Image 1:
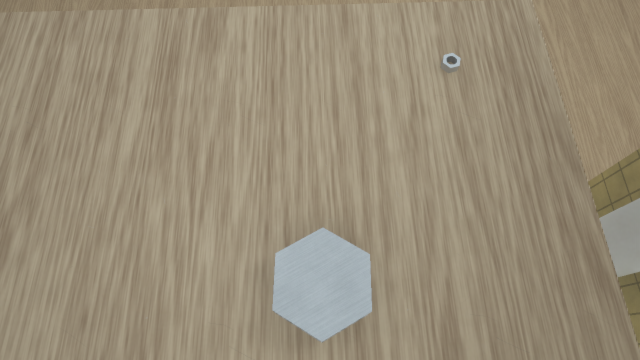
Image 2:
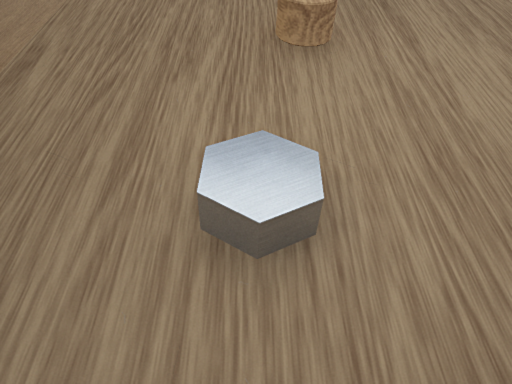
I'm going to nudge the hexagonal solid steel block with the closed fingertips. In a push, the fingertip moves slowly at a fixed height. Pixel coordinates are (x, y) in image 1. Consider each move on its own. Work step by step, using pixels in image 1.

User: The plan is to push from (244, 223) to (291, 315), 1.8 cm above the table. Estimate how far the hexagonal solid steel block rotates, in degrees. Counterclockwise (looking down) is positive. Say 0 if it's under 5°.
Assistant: Center of mass: (322, 284)
Looking along the push, its line passes 2.4 cm right of the center of mass.
Pushing on the right turns it counterclockwise.
Answer: 49

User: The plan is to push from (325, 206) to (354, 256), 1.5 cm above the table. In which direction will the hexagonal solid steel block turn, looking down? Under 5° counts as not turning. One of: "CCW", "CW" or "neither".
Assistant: Center of mass: (322, 284)
Looking along the push, its line passes 2.5 cm left of the center of mass.
Pushing on the left turns it clockwise.
Answer: CW
